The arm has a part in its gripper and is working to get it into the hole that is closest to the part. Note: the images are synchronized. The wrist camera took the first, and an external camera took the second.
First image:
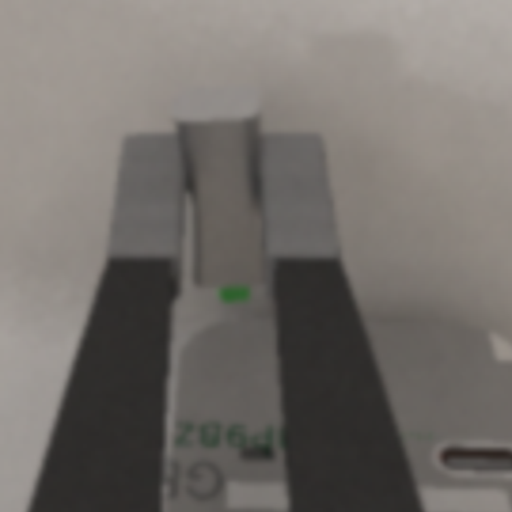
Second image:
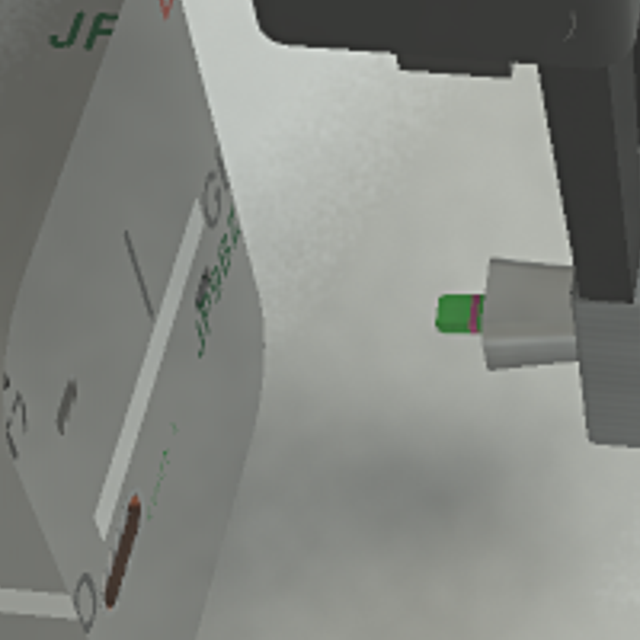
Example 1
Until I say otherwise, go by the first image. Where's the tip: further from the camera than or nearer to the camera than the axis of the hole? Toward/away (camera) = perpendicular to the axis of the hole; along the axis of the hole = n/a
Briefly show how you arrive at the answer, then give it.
The first image: tip at (234, 298), hole at (258, 453)
The second image: tip at (438, 313), hole at (203, 288)
Let g be the gap along the axis, d the offset away from the first image's camera, and s the offset to the right in the first image
s ≈ -3.8 mm
In the first image it looks 22.6 mm out along the axis: 0.69 g + 0.72 d + 0.01 s = 22.6
In the second image it looks 27.2 mm out along the axis: 0.96 g + 0.23 d - 0.17 s = 27.2
Solving: g = 26.1 mm, d = 6.4 mm
So: further
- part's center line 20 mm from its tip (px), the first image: (224, 194)
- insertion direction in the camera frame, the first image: [0.02, 0.90, 0.44]
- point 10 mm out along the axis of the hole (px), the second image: (288, 295)
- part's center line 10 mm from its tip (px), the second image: (523, 313)
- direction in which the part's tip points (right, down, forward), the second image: [-1.00, 0.00, 0.09]
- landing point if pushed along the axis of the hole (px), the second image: (220, 295)
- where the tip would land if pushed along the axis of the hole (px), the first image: (235, 423)
